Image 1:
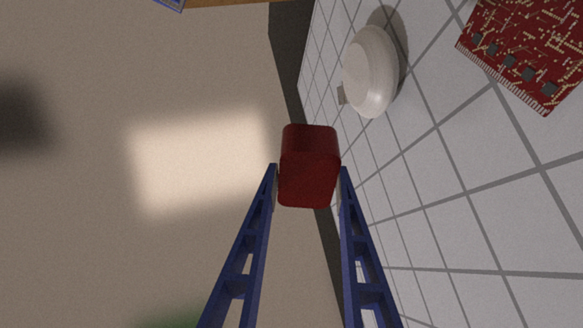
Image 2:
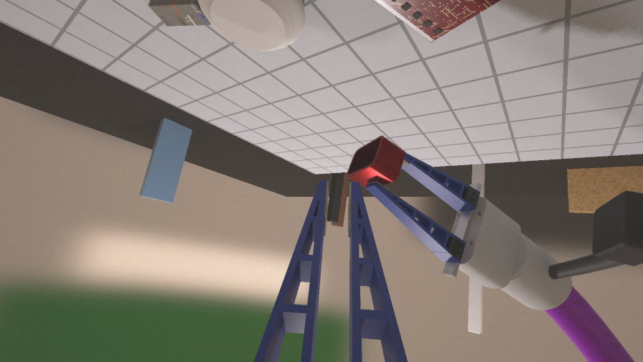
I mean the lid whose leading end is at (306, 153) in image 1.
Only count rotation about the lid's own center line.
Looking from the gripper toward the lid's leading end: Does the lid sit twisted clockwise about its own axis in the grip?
yes

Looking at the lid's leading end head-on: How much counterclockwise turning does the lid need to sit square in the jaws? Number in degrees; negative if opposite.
-5

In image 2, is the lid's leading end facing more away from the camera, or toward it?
toward

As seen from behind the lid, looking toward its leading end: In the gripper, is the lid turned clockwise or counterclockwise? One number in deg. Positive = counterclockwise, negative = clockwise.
-5

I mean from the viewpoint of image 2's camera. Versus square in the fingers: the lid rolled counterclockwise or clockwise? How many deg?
counterclockwise, 5 degrees
